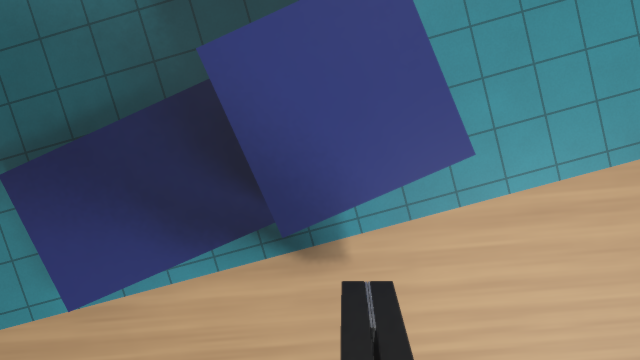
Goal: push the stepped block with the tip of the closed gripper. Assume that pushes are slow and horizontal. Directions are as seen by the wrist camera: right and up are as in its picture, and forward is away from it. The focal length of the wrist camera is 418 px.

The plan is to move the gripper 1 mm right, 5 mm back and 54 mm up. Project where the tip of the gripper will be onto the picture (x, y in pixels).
(370, 152)

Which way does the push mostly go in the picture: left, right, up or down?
up

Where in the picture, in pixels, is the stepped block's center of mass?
(281, 132)

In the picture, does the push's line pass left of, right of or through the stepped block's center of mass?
Right of it

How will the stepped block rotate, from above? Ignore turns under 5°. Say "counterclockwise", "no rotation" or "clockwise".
counterclockwise
